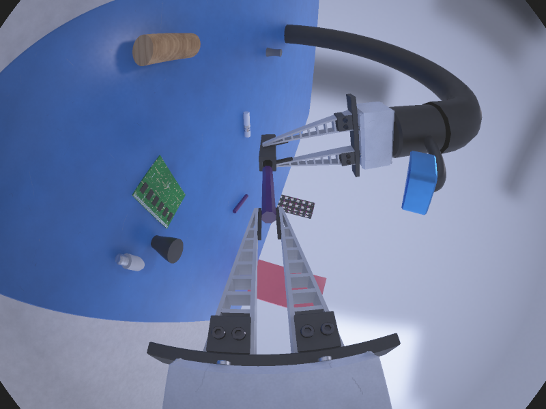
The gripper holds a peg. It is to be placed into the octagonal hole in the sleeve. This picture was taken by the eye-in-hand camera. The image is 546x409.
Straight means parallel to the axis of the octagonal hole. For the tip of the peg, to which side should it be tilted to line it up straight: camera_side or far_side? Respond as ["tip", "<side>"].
["tip", "camera_side"]

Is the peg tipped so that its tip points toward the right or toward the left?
Its tip points toward the left.

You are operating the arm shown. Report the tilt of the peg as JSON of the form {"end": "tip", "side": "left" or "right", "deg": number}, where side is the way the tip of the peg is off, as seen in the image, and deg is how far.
{"end": "tip", "side": "left", "deg": 1.6}
